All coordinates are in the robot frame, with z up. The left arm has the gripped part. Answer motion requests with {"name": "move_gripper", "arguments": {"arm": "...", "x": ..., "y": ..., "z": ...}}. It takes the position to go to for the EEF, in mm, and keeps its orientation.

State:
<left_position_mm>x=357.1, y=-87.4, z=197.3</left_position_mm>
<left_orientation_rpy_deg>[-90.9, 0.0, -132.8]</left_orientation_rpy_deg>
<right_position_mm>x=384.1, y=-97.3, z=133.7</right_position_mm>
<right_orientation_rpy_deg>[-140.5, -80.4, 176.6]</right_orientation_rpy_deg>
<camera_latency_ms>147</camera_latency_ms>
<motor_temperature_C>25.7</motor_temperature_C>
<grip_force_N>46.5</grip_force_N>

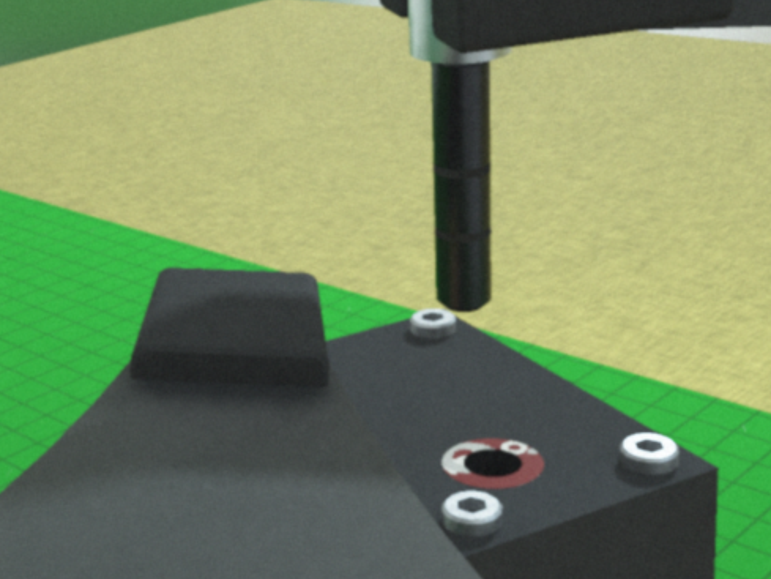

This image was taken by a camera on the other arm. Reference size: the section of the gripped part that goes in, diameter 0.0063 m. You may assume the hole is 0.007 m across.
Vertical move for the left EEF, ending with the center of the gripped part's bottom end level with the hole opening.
{"name": "move_gripper", "arguments": {"arm": "left", "x": 357.1, "y": -87.4, "z": 175.9}}

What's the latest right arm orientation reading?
[-140.5, -80.4, 176.6]
